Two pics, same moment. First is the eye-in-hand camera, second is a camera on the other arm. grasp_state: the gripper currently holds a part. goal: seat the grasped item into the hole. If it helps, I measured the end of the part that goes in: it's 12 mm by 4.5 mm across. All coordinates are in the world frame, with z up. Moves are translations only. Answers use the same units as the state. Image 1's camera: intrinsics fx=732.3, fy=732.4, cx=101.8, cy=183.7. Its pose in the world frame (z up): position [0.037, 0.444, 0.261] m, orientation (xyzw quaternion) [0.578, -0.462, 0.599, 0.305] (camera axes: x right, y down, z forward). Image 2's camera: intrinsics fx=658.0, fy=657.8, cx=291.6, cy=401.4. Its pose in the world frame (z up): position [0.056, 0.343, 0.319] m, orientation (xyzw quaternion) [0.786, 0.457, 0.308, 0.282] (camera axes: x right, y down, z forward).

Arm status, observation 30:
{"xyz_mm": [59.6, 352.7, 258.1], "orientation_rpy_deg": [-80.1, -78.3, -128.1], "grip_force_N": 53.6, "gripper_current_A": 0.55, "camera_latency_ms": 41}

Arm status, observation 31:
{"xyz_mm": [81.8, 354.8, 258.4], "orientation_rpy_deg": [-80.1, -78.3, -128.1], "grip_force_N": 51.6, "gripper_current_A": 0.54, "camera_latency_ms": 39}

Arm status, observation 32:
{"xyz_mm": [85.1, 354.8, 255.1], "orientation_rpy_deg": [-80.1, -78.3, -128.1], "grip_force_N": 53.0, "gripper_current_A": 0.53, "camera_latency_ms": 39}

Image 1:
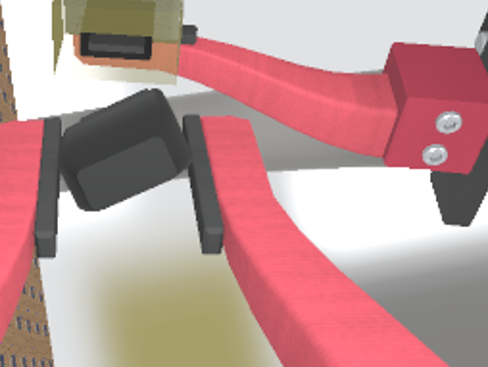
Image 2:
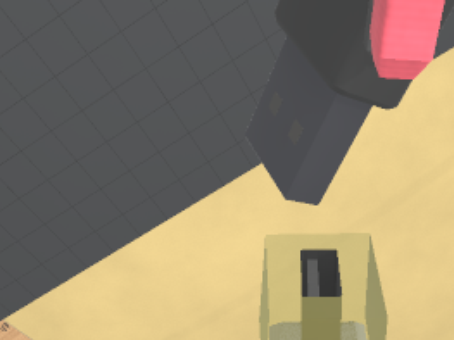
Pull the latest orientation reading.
[-80.1, -78.3, -128.1]
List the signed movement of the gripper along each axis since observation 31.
[3.3, 0.0, -3.3]
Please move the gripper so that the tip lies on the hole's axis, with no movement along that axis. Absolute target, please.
[87.2, 359.1, 254.5]
